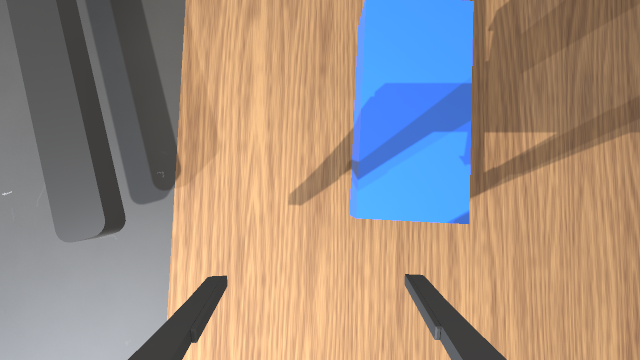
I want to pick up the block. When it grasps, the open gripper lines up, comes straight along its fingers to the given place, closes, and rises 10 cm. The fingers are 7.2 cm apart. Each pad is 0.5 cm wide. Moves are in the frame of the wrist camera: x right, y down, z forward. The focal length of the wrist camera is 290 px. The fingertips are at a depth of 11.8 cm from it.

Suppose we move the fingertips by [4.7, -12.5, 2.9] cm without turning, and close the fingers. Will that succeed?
Yes.

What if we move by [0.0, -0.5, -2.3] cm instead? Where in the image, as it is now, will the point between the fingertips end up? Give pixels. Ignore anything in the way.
[315, 290]
